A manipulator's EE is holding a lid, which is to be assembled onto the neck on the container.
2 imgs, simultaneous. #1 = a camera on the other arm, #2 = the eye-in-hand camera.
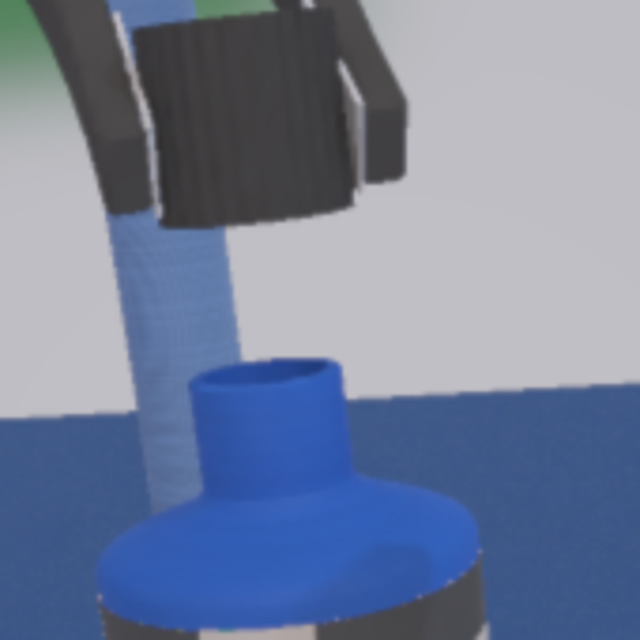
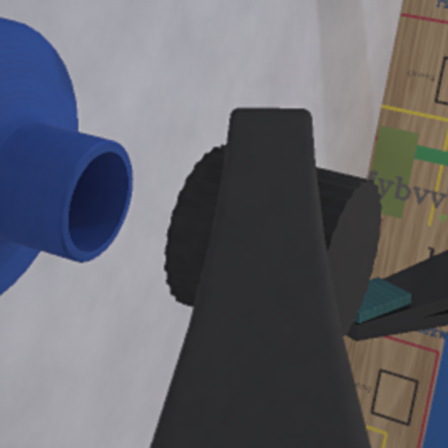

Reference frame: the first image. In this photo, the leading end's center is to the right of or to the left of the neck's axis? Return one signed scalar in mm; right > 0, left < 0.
+1.5

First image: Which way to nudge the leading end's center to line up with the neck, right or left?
left
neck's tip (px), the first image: [265, 371]
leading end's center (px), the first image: [256, 216]
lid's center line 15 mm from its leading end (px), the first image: [242, 95]
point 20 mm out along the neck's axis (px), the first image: [246, 219]
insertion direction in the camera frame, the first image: [0.10, 0.94, 0.32]
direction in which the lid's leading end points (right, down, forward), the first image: [0.10, 0.94, 0.32]
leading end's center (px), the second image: [207, 224]
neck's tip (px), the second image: [99, 202]
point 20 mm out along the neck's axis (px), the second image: [206, 231]
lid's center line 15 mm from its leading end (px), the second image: [294, 248]
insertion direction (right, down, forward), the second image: [-0.91, -0.20, 0.36]
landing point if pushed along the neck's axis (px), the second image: [98, 194]
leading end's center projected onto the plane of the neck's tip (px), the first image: [275, 370]
